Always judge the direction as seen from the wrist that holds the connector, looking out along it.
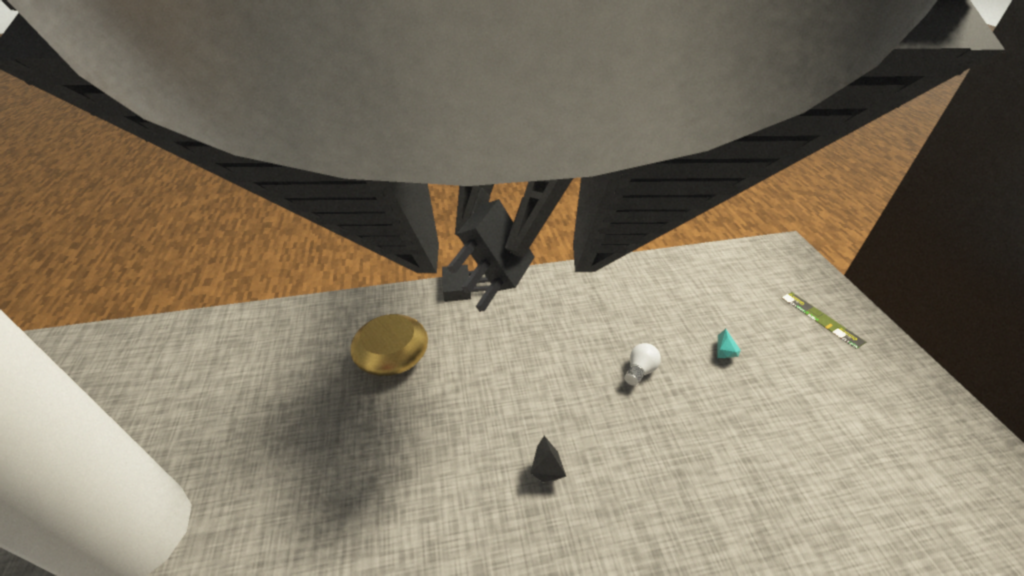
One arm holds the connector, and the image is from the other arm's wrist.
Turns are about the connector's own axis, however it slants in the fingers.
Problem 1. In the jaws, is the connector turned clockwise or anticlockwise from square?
Clockwise
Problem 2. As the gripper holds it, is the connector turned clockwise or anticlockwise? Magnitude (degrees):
Clockwise, 30°
